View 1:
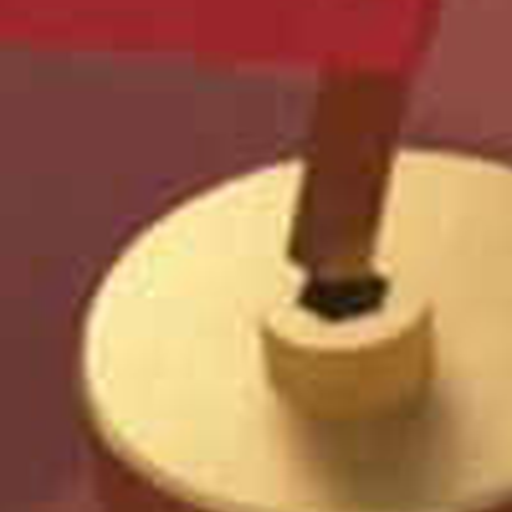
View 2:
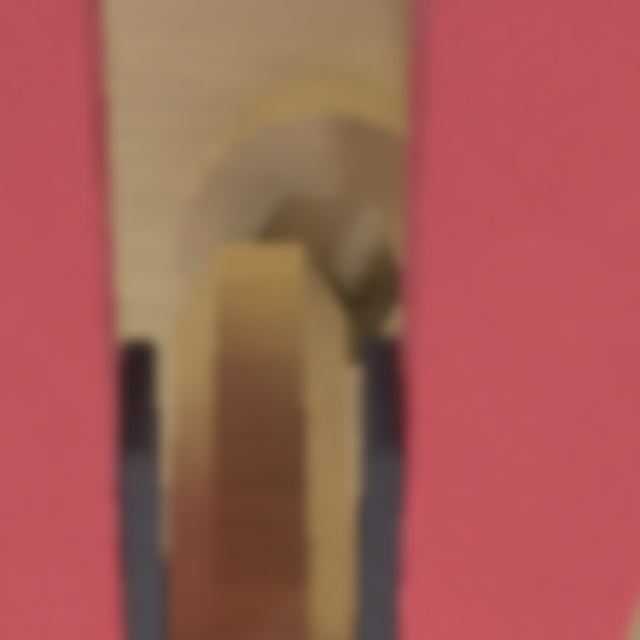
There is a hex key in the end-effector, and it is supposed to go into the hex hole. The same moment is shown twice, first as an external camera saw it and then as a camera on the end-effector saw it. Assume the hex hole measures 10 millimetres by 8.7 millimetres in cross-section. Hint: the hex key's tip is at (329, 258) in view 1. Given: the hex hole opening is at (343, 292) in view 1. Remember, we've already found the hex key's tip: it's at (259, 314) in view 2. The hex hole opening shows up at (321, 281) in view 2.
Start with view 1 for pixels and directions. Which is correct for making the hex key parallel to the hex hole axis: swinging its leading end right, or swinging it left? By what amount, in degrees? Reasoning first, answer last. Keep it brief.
Leading end at (329, 258)
20 mm back along its center line: (364, 93)
If it were straight, that would be at (312, 95)
The difference has a component of 51.8 px right
At about 10.77 px/mm, that's 51.8 / 10.77 = 4.8 mm
Its back end leans asin(4.8 / 20) = 14° that way, so its leading end points left
Answer: Right, 14 degrees
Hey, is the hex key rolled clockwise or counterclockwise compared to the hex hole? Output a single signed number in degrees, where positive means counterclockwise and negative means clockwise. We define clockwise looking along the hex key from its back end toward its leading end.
4
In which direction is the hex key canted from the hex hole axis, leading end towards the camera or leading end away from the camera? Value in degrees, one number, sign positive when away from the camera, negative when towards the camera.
-1
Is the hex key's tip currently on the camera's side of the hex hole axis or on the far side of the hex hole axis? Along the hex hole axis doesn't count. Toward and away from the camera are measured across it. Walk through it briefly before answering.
View 1: leading end at (329, 258), hex hole at (343, 292)
View 2: leading end at (259, 314), hex hole at (321, 281)
Let g be the gap along the axis, d the offset away from view 1's camera, and s the offset to the right in view 1
s ≈ -1.0 mm
In view 1 it looks 3.5 mm out along the axis: 0.77 g + 0.64 d = 3.5
In view 2 it looks -3.0 mm across the axis (right is positive): 0.9 d + 0.44 s = -3.0
Solving: g = 6.9 mm, d = -2.8 mm
Answer: Camera's side
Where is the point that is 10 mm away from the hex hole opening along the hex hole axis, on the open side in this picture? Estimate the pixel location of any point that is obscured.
(335, 214)
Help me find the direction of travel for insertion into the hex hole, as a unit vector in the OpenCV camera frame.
[-0.04, 0.77, 0.64]
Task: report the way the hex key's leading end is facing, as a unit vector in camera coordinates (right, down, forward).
[-0.27, 0.78, 0.56]
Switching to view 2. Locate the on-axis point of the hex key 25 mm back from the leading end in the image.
(261, 586)
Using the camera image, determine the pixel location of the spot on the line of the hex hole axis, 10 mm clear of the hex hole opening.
(310, 336)
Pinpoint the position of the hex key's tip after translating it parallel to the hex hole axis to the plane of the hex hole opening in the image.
(268, 277)
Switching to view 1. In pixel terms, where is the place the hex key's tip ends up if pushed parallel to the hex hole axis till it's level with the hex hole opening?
(335, 312)
